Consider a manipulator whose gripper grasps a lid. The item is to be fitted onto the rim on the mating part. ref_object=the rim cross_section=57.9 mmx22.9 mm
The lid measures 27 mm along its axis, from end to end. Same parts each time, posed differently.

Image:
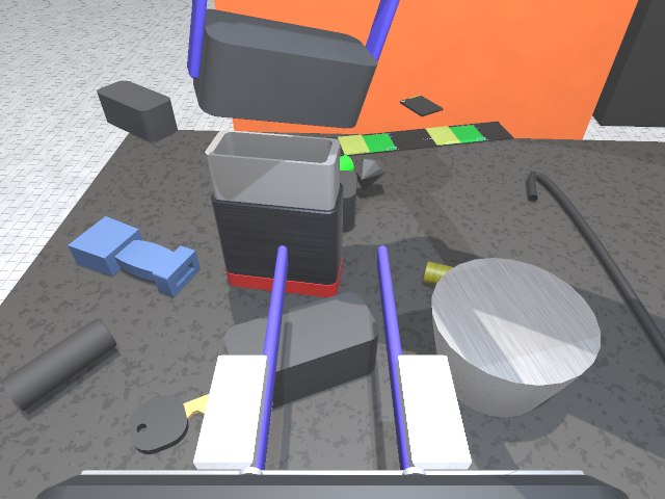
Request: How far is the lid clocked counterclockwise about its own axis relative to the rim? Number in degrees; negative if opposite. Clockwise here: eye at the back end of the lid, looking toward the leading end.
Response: 28.4
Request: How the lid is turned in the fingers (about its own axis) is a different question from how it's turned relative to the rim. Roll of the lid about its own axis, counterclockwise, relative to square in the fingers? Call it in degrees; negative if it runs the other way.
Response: 0.0

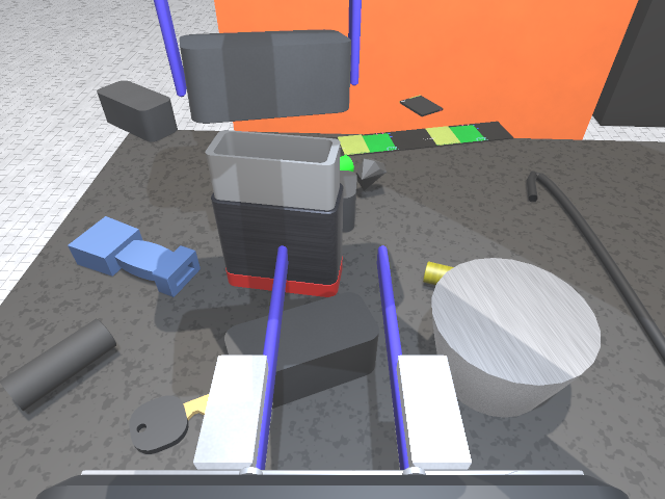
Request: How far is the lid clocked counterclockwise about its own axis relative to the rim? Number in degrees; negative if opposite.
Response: 24.9
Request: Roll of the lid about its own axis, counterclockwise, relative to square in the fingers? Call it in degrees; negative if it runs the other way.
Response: 8.3

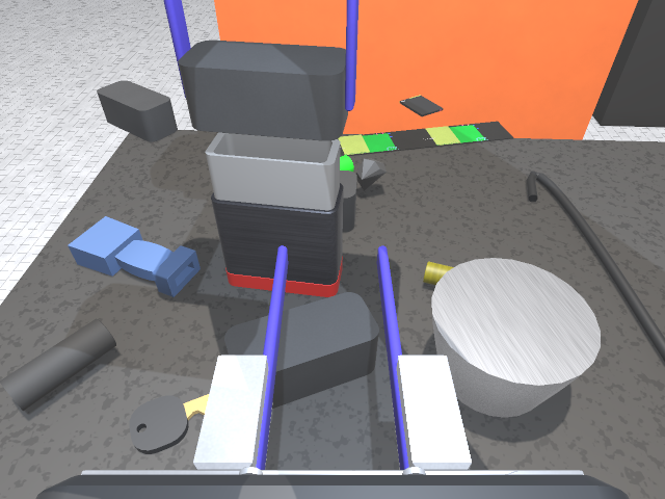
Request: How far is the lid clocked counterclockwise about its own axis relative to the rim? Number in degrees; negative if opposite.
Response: 0.0
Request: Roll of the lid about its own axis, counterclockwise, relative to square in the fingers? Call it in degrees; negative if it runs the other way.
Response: 0.0
